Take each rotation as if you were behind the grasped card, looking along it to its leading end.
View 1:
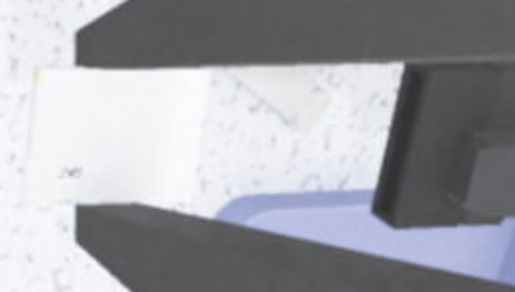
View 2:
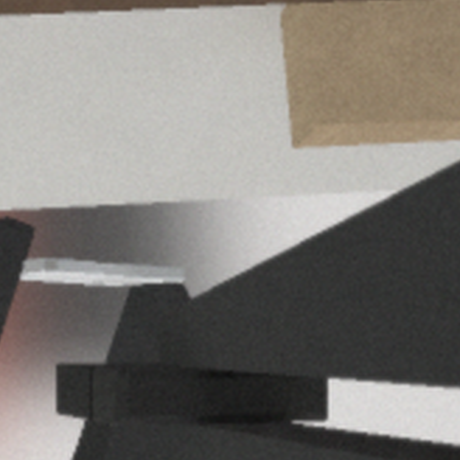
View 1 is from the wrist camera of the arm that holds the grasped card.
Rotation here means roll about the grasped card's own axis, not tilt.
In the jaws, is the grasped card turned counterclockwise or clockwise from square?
clockwise
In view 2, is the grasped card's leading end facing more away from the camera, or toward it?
toward
